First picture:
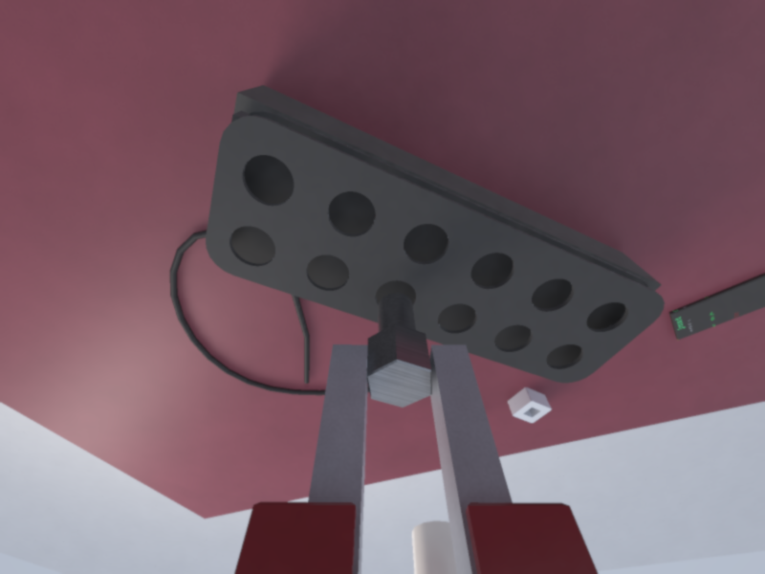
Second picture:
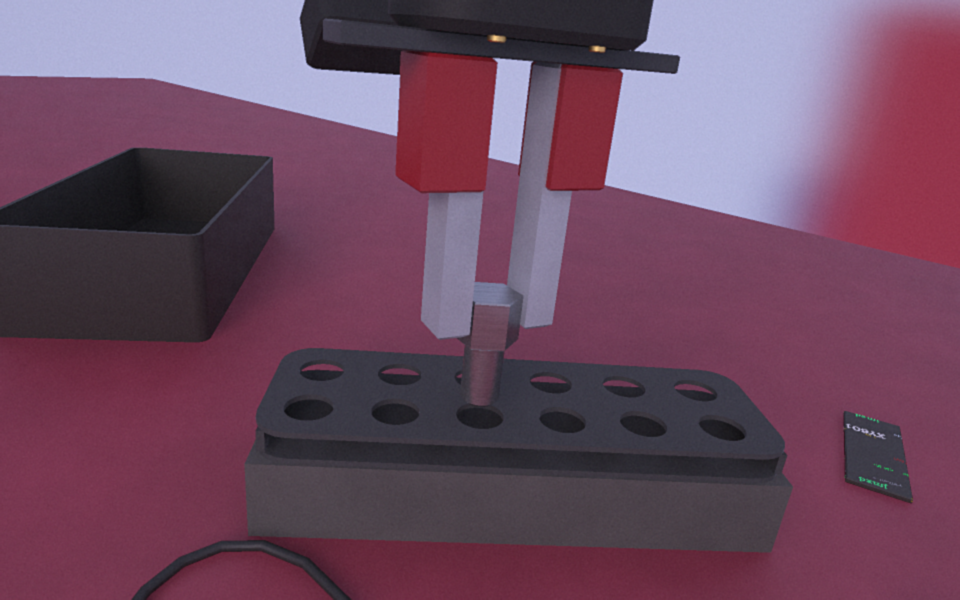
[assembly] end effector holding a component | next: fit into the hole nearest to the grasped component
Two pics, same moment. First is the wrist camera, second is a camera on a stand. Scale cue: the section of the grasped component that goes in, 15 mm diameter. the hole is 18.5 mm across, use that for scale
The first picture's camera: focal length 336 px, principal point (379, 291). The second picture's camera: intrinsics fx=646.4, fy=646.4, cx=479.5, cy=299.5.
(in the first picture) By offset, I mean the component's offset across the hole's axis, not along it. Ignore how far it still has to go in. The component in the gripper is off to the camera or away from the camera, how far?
To the camera, 1 mm.
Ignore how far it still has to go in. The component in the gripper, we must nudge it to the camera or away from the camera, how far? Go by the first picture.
Away from the camera, 1 mm.
